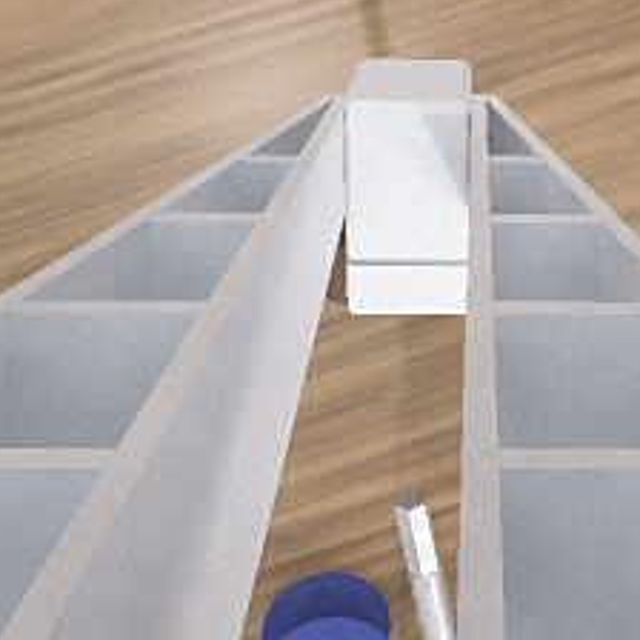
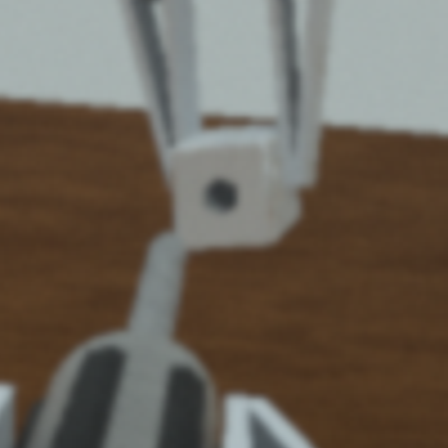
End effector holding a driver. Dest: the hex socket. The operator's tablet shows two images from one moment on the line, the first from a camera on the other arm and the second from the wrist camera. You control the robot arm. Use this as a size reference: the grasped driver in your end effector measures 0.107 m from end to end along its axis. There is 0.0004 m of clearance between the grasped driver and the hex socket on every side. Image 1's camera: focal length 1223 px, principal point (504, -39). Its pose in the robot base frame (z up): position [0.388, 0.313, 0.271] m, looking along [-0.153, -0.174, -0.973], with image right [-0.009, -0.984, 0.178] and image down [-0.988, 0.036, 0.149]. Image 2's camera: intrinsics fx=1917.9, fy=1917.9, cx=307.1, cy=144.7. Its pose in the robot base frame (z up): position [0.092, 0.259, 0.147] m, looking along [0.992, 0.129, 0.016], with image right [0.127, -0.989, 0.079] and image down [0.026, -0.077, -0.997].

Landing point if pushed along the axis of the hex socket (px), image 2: (217, 211)
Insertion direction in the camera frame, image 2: [0.14, -0.11, 0.98]
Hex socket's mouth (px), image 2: (220, 196)
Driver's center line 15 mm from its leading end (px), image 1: (430, 595)
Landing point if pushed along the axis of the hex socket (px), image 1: (407, 273)
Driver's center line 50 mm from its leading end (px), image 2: (144, 357)
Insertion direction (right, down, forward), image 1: [0.01, -0.96, -0.28]
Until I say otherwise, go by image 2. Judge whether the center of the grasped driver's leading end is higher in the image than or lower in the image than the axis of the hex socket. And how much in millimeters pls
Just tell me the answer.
Lower, 2 mm
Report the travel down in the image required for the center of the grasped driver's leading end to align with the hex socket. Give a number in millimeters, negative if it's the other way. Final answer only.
-2
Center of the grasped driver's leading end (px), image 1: (409, 498)
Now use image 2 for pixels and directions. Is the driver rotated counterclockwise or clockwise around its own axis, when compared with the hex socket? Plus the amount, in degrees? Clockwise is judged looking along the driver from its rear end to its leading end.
Unclear from this view: somewhere between 17° clockwise and 16° counterclockwise. I'd look again from closer, or from another side.
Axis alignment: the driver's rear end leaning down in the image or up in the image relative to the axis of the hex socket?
Down
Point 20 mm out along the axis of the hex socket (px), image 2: (189, 219)
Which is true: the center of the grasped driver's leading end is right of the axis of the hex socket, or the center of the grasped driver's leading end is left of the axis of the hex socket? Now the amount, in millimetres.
0 mm
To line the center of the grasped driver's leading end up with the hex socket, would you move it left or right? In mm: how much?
0 mm
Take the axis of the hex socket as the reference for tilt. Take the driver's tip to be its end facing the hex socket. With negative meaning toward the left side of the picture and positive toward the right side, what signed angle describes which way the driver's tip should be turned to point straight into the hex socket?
+10°
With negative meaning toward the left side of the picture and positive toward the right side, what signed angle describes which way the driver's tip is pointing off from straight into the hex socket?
-10°
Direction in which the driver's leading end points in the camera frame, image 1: [-0.15, -0.94, -0.32]
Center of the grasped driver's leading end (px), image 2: (168, 248)
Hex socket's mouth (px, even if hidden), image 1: (412, 282)
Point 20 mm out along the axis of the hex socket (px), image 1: (413, 436)
